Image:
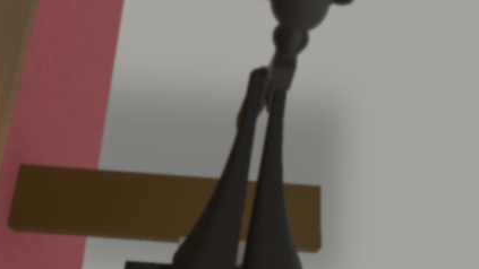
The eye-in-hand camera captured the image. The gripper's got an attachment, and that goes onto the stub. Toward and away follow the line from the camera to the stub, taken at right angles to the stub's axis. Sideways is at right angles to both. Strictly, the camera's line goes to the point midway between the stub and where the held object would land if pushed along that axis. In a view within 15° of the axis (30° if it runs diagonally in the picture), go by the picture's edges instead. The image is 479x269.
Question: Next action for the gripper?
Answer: Swing the attachment's tail end 5° right and 2° toward the camera, pivoting on its leading end. Twist it 2° counterclockwise, as seen from its tail end. Move the attachment 3.5 mm left and 2.9 mm away from the camera. Then guide it straight on.
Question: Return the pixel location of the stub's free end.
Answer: [274, 62]
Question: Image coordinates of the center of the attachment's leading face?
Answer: [281, 74]
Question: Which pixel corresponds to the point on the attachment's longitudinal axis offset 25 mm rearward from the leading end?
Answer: [288, 45]
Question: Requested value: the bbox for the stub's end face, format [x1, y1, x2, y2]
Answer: [272, 54, 277, 70]
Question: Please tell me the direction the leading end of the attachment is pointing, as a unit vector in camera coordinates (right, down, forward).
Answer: [0.02, 0.25, 0.97]
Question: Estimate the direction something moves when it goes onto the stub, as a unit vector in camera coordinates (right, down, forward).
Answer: [-0.04, 0.17, 0.98]
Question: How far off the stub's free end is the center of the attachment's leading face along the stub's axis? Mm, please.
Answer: 2.3 mm
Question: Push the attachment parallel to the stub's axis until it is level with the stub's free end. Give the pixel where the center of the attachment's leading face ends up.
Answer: [280, 76]
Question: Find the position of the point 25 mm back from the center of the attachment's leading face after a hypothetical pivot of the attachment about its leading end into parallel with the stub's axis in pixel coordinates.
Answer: [294, 52]
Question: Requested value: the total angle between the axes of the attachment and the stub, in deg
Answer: 6
